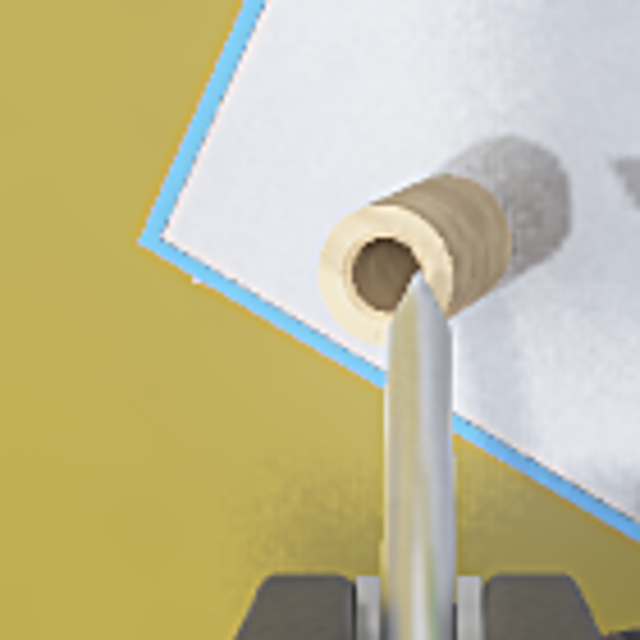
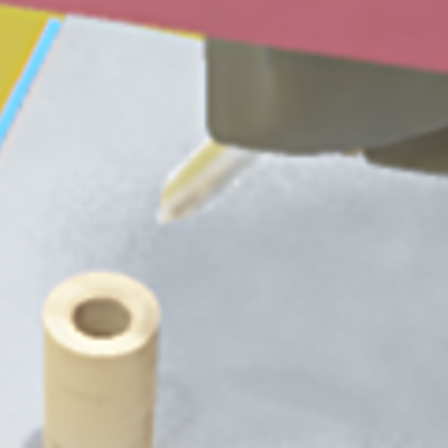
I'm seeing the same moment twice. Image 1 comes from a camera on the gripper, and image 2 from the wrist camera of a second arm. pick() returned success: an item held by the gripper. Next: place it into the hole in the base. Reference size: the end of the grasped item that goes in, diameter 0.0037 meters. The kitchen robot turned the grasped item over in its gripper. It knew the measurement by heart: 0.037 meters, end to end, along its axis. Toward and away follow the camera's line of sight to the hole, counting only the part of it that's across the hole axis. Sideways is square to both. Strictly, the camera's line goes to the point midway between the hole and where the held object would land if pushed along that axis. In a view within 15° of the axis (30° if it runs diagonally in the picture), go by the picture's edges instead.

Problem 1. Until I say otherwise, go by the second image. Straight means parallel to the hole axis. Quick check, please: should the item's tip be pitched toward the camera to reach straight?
Yes
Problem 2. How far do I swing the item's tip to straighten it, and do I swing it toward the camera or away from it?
24°, toward the camera
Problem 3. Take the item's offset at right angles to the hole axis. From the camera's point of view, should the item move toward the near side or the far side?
Toward the near side.
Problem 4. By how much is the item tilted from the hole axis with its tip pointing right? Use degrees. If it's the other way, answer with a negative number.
-20
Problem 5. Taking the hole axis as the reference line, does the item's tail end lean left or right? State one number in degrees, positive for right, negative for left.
+20
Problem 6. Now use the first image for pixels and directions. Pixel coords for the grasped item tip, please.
(418, 275)
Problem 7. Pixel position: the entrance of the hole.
(384, 276)
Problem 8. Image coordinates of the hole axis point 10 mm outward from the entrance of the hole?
(331, 306)
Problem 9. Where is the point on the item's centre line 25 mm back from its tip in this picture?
(418, 577)
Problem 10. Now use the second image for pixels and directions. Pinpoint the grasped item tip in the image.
(160, 220)
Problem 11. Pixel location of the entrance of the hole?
(101, 313)
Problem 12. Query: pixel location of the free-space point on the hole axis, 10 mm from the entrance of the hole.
(104, 214)
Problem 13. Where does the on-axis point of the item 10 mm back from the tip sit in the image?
(211, 170)
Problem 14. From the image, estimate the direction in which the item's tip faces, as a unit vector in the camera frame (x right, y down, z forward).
[-0.39, 0.29, 0.87]
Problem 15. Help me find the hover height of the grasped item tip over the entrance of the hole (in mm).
7.4 mm
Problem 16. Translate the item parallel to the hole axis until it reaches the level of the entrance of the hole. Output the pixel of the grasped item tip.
(157, 292)
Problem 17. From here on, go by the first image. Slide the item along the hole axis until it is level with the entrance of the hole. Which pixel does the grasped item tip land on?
(455, 254)
